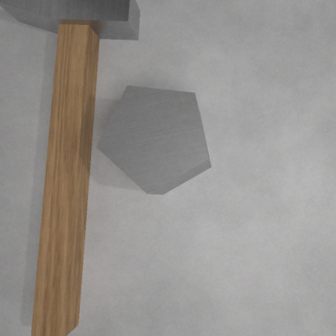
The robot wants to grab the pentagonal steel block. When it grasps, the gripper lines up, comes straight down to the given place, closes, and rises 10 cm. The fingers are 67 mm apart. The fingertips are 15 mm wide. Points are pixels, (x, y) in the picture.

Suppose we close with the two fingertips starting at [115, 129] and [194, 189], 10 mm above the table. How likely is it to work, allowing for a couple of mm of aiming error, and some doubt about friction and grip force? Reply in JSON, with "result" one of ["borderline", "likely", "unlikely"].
{"result": "borderline"}
